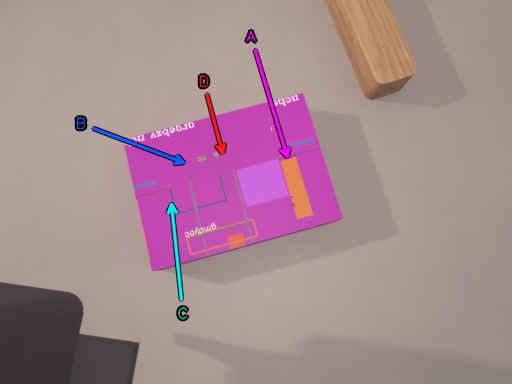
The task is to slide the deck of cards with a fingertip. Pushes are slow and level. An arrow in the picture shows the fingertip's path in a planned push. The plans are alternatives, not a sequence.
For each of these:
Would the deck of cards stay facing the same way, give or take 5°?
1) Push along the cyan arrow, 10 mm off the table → No.
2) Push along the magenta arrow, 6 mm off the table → No.
